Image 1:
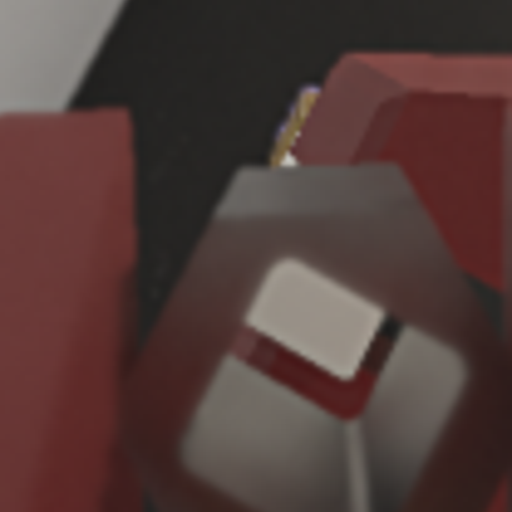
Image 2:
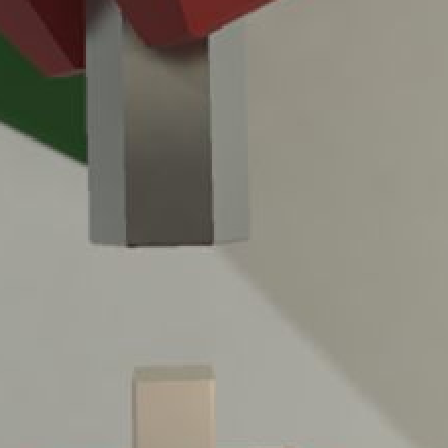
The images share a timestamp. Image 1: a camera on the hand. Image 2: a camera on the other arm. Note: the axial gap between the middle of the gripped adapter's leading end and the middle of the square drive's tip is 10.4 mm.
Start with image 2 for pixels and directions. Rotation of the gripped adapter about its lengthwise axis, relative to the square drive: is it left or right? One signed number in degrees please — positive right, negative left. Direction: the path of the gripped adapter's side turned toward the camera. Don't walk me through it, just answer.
0
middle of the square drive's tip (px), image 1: [322, 282]
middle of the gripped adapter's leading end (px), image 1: [321, 308]
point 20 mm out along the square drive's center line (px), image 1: [323, 340]
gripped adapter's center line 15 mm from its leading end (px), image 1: [322, 360]
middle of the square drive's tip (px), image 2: [173, 372]
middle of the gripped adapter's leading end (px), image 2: [170, 243]
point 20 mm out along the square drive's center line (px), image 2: [167, 124]
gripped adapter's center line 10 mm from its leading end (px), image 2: [167, 119]
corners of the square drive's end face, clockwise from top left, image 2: [134, 366], [210, 364], [214, 379], [131, 382]
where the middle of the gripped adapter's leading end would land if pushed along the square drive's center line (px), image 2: [173, 372]
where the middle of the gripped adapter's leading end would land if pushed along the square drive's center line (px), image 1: [321, 281]
